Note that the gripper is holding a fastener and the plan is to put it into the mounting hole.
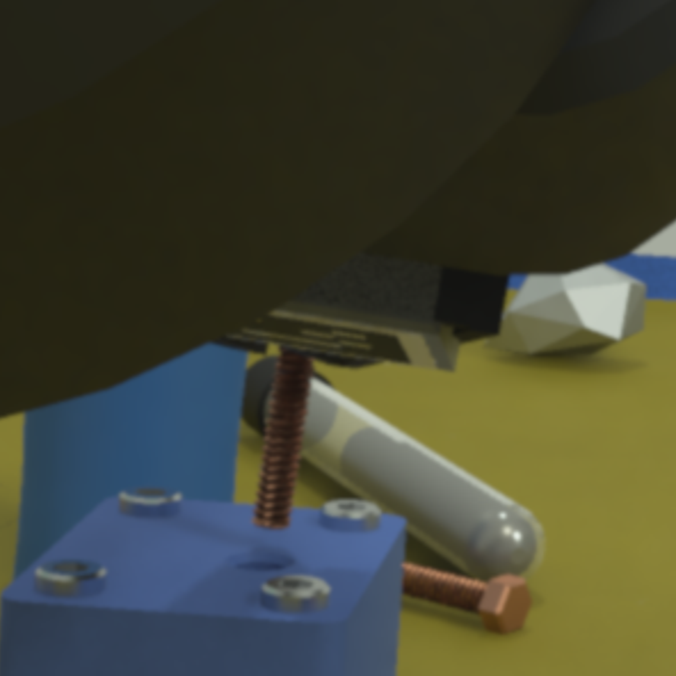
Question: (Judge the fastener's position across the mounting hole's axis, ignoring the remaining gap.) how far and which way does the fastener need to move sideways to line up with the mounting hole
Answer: 0.8 mm left
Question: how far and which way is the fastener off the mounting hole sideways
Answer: 0.8 mm right
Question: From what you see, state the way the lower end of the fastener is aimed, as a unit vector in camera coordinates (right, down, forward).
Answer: [-0.17, 0.98, 0.08]
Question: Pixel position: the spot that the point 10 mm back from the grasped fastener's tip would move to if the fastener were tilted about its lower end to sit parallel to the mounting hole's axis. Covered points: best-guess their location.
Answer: (276, 426)
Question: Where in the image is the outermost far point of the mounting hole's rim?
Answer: (260, 554)
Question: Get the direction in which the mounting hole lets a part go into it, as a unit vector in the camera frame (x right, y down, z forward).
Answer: [-0.08, 0.99, 0.09]
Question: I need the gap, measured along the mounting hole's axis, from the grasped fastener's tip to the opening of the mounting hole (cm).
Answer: 0.25
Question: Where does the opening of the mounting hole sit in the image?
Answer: (260, 561)
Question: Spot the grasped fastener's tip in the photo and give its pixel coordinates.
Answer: (270, 524)
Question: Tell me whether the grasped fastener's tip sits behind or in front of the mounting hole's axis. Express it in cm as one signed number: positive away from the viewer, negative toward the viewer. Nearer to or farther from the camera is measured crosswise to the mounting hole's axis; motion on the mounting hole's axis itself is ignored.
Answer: 0.47
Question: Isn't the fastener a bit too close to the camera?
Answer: No
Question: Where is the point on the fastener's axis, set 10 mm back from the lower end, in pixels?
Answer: (285, 427)
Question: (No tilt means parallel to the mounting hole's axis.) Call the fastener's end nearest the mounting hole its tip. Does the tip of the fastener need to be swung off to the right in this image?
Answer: Yes.
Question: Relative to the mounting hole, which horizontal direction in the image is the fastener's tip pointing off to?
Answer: Left
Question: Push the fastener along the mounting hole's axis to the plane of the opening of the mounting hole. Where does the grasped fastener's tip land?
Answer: (269, 548)
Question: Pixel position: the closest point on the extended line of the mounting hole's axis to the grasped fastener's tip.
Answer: (261, 536)
